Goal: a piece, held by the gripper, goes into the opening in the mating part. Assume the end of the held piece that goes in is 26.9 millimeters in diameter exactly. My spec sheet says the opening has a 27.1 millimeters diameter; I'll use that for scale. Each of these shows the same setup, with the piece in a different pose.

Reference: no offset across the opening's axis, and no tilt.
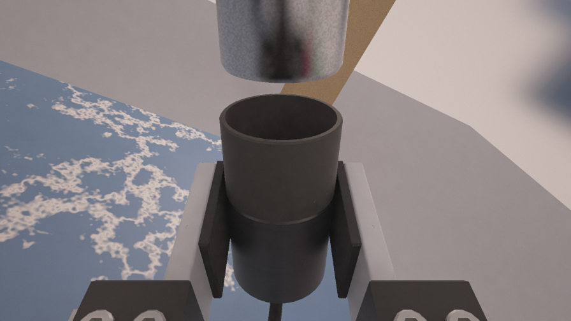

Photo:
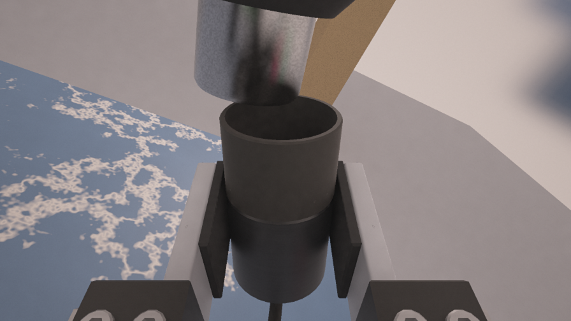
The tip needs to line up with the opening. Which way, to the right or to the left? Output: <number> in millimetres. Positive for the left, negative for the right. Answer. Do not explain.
-8.3
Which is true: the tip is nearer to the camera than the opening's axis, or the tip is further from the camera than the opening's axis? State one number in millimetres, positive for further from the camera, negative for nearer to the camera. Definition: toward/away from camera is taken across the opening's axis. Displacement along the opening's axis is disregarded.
7.8
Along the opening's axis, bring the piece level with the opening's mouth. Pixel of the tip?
(248, 102)
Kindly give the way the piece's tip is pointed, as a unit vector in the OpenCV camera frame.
[-0.19, 0.86, 0.47]

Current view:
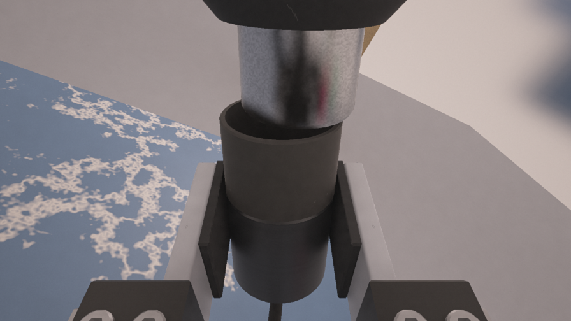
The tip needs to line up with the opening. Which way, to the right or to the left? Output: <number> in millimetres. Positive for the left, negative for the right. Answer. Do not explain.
3.9
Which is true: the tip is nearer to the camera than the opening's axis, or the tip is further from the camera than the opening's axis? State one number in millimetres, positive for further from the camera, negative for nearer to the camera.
0.9
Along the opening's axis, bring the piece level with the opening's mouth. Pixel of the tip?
(297, 113)
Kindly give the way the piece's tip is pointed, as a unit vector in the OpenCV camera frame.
[-0.01, 0.86, 0.51]

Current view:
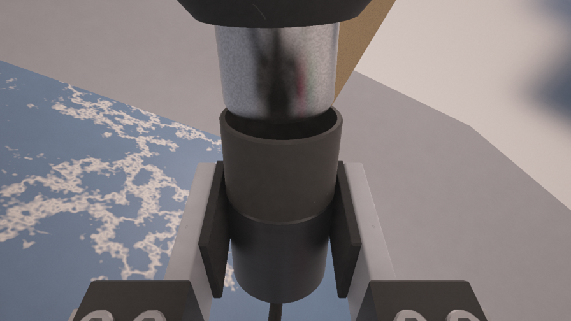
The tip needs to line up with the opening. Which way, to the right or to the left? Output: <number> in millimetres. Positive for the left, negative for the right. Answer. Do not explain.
-0.6
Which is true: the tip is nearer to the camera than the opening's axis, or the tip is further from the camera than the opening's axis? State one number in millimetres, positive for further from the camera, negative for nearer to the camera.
2.7
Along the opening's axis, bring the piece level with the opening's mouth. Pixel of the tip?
(278, 109)
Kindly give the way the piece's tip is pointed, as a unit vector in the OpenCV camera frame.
[0.02, 0.85, 0.53]

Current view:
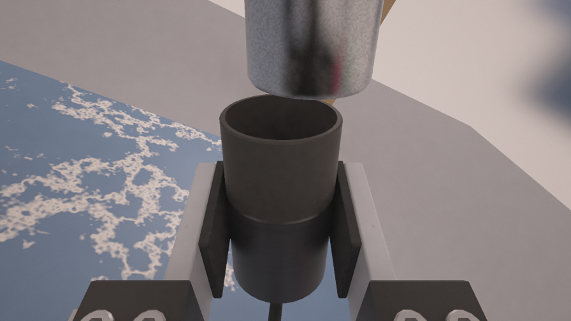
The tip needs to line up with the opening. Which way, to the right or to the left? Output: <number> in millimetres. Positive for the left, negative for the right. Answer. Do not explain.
6.1
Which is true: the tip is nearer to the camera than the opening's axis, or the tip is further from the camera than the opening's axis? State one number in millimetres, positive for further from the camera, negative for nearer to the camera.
-2.1
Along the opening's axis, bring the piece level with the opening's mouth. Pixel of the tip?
(306, 118)
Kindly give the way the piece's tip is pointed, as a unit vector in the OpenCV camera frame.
[-0.01, 0.86, 0.51]
